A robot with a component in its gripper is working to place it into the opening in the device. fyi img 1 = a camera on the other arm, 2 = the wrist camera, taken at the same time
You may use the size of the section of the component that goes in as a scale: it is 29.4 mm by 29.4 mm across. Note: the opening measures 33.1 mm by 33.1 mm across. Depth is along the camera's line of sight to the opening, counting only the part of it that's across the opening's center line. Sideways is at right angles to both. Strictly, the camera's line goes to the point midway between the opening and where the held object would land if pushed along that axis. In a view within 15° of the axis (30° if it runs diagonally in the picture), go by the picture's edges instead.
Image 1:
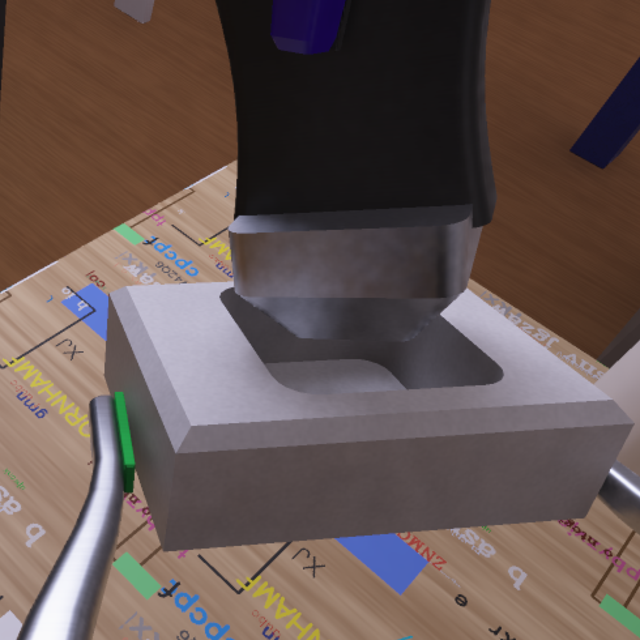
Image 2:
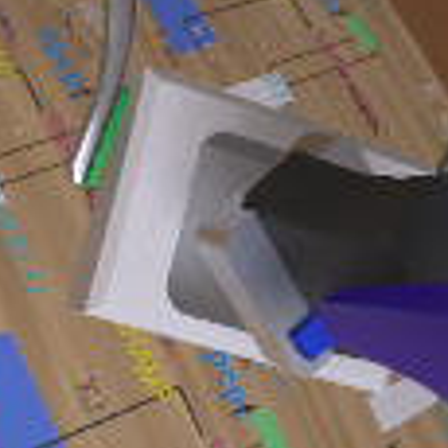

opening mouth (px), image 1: (350, 330)
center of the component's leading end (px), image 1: (361, 315)
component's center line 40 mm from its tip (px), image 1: (353, 27)
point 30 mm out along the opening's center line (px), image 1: (402, 127)
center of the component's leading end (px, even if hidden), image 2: (265, 240)
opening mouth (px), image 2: (267, 240)
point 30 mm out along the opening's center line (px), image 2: (346, 236)
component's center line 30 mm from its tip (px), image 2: (371, 271)
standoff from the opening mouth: 2 mm
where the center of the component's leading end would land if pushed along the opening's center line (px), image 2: (260, 240)
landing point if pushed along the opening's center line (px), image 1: (358, 328)

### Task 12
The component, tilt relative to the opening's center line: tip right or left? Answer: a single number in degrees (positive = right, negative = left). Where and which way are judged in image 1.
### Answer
+14

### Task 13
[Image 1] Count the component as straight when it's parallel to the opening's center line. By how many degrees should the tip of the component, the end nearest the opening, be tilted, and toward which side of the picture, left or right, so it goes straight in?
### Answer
14° to the left

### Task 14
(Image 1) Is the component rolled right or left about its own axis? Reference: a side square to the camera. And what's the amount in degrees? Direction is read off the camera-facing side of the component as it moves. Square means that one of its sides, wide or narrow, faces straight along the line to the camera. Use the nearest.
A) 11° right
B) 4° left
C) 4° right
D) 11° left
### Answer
D

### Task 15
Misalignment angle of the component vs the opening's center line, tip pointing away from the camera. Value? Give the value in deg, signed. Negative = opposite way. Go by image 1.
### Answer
0

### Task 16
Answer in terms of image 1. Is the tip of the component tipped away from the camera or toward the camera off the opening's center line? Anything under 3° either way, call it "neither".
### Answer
neither

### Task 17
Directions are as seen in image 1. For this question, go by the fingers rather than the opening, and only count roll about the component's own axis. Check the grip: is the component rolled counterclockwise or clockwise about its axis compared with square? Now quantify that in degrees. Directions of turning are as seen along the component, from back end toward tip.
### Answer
counterclockwise, 17°

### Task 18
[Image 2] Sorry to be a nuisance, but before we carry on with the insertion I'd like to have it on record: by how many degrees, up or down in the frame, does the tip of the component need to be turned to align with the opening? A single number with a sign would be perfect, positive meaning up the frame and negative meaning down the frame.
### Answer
-11°

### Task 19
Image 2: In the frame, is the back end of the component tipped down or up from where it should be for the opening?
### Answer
down
